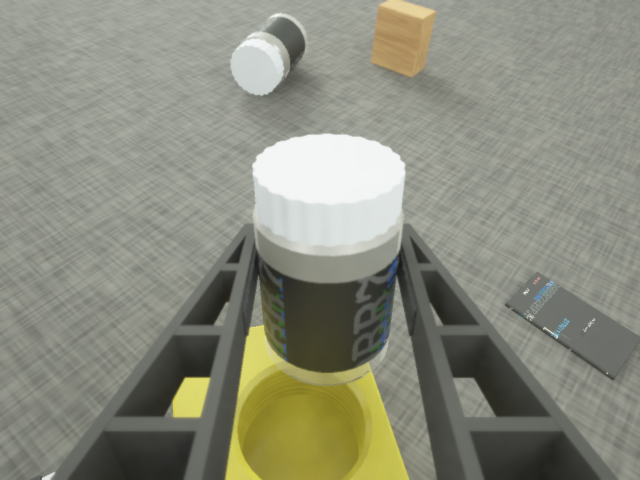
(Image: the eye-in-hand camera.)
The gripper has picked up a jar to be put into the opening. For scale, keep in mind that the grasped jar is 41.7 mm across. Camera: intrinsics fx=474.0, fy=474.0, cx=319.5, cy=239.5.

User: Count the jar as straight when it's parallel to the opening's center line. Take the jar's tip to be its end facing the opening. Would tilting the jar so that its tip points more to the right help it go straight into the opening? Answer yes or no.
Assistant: no

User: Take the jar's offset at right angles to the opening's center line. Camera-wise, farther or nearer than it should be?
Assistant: Farther

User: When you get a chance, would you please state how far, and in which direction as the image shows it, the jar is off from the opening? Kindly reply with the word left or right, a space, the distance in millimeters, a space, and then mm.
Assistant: right 6 mm

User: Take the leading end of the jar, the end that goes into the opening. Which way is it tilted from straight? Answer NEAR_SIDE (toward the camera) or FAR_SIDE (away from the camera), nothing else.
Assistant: NEAR_SIDE

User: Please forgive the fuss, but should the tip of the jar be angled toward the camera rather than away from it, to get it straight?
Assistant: No
